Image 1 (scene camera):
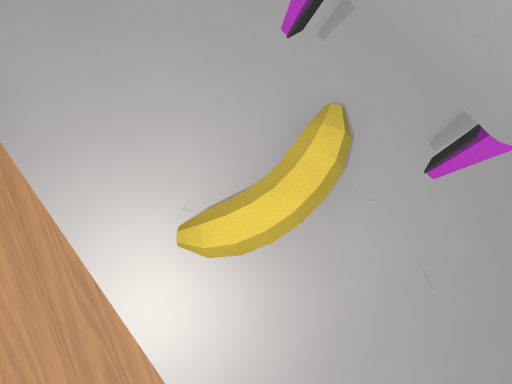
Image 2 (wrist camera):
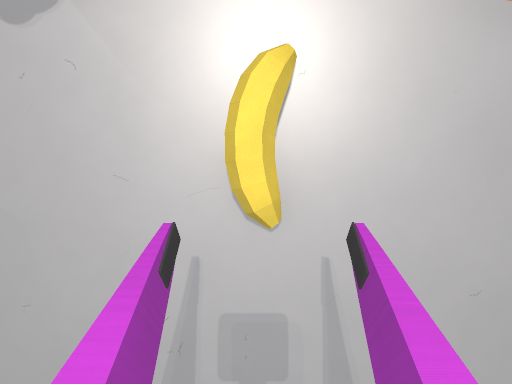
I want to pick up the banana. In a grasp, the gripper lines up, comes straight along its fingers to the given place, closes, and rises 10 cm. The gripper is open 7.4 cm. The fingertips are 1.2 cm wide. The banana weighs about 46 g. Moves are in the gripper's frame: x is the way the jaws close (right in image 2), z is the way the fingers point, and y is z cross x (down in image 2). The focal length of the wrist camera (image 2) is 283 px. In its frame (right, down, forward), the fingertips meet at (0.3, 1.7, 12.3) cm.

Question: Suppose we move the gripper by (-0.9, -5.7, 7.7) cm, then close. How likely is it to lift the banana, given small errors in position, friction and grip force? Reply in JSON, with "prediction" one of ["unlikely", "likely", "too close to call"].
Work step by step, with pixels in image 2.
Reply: Open fingertips: (169, 34) and (320, 32)
Their height above the table: 3.9 cm
Way in: clear.
Between the pads: nothing. They close 1.5 cm to the side of it.
Answer: {"prediction": "unlikely"}
